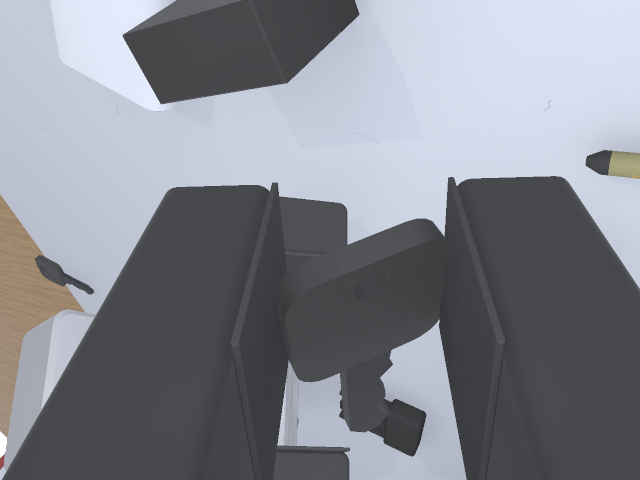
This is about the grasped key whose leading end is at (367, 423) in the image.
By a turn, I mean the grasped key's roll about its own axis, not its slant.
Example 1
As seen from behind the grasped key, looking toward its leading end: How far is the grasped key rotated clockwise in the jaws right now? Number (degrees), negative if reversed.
-26
